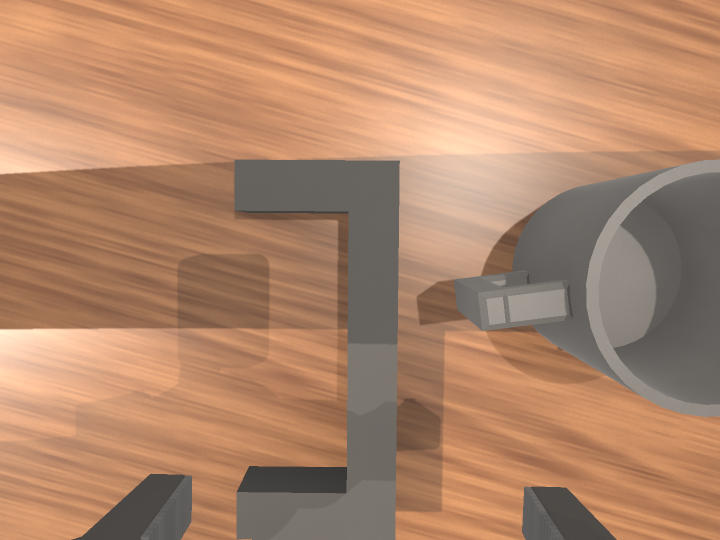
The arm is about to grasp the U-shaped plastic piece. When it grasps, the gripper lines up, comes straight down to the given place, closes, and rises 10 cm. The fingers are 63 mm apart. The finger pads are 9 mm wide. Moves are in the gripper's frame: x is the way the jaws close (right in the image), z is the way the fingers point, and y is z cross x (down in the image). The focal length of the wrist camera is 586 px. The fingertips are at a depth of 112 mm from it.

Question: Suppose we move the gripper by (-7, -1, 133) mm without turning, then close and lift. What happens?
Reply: It's held firmly, and lifts cleanly.
